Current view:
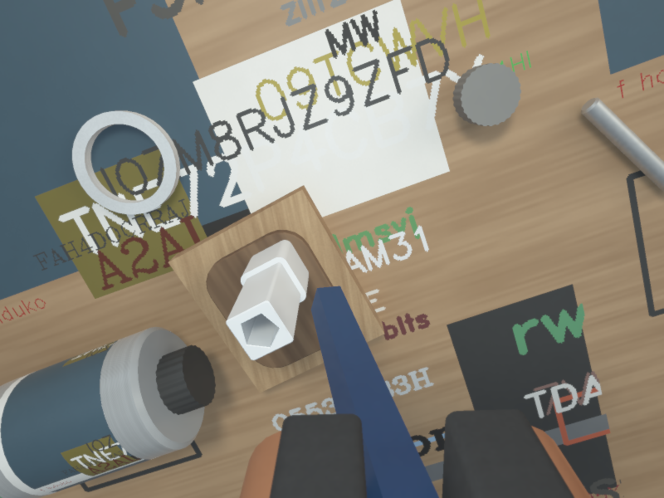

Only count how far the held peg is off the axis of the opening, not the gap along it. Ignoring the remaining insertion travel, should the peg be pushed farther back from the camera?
Yes.
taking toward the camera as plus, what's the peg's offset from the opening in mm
+18 mm
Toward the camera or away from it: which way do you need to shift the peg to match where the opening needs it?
Away
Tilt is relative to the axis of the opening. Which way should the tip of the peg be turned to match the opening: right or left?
Right
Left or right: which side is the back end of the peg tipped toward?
Right
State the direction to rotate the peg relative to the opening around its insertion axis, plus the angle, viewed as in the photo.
counterclockwise, 26.4°
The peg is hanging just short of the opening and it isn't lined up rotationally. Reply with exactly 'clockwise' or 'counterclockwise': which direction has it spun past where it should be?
clockwise
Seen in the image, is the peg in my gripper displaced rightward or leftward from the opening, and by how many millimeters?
Rightward, 18 mm
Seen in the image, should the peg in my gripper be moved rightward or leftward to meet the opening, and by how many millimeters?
Leftward, 18 mm
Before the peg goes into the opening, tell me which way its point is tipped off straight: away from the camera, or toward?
Away
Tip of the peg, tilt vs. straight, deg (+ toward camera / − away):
-5.4°
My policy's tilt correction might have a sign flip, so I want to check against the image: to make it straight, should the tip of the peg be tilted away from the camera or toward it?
The tip should be tilted toward the camera.
